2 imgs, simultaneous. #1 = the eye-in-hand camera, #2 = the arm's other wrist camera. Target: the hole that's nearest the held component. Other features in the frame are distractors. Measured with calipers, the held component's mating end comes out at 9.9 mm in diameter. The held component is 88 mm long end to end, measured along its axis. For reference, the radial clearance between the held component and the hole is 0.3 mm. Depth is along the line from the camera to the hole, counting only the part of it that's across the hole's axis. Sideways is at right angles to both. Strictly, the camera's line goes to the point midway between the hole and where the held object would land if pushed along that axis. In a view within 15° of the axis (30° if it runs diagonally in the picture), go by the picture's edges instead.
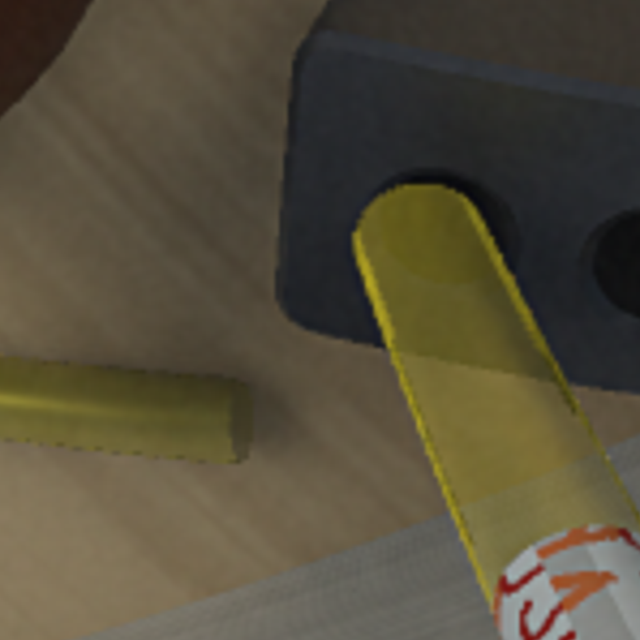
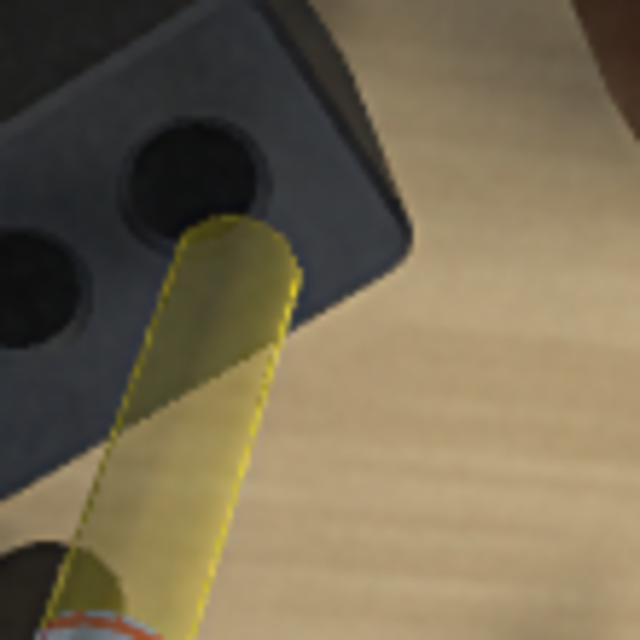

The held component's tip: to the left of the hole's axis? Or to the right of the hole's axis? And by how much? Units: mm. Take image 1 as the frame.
Left, 1.7 mm
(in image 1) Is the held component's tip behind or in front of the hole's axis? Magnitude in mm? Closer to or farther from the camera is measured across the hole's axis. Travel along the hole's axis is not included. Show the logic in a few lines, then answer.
Image 1: tip at [417, 235], hole at [441, 236]
Image 2: tip at [239, 261], hole at [194, 188]
Let g be the gap along the axis, d the offset away from image 1's camera, and s the offset to the right in image 1
s ≈ -1.7 mm
In image 1 it looks 0.6 mm out along the axis: 0.52 g + 0.85 d + 0.01 s = 0.6
In image 2 it looks 6.3 mm out along the axis: 0.38 g - 0.91 d + 0.17 s = 6.3
Solving: g = 7.7 mm, d = -4.0 mm
=> In front, 4.0 mm
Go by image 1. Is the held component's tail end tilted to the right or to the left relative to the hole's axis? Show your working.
Tip at [417, 235]
30 mm back along its center line: [517, 460]
If it were straight, that would be at [330, 466]
The difference has a component of 174.3 px to the right
At about 16.94 px/mm, that's 174.3 / 16.94 = 10.3 mm
Its tail end leans asin(10.3 / 30) = 20° that way, so its tip points to the left
=> Right
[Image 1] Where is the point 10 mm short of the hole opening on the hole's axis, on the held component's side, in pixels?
[419, 299]
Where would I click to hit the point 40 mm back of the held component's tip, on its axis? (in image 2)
[121, 624]
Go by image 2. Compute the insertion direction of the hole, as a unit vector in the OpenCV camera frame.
[0.02, -0.39, 0.92]
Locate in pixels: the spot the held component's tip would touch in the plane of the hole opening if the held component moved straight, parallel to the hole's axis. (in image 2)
[231, 223]
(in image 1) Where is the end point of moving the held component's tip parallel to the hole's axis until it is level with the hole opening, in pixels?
[435, 189]
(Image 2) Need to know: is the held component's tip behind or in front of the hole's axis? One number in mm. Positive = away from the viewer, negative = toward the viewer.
3.7
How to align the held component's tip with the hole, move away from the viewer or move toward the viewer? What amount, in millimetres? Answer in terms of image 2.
Toward, 3.7 mm
